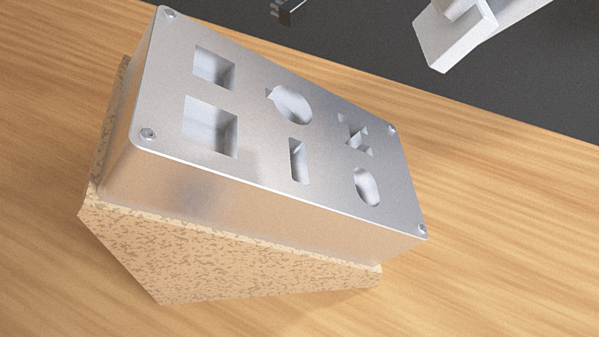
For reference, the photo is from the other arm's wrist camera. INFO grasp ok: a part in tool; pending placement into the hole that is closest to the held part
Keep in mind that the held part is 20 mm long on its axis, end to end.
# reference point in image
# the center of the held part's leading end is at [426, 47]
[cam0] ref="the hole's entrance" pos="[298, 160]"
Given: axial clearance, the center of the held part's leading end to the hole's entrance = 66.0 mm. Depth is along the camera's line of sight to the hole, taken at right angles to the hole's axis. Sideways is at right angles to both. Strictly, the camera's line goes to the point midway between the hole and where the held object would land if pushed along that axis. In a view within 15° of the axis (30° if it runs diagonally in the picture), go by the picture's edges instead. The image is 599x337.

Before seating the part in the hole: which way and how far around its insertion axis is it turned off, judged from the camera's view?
counterclockwise 3°

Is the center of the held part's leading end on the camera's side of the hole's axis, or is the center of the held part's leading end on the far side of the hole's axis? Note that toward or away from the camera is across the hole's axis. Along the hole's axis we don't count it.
far side

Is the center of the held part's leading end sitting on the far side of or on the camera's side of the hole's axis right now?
far side

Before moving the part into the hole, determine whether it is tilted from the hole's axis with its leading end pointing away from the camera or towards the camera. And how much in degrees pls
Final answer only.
5° away

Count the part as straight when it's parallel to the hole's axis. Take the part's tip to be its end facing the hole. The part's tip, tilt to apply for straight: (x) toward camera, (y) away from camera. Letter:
x

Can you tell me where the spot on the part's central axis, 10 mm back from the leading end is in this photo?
[451, 24]

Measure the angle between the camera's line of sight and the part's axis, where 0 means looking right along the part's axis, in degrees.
70

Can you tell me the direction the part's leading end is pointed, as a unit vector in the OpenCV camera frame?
[-0.52, 0.50, 0.69]

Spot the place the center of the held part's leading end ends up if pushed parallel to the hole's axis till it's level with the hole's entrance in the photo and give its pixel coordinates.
[304, 156]

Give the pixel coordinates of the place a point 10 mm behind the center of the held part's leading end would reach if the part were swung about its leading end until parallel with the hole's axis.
[452, 25]

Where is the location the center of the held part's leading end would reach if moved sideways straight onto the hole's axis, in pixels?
[422, 49]
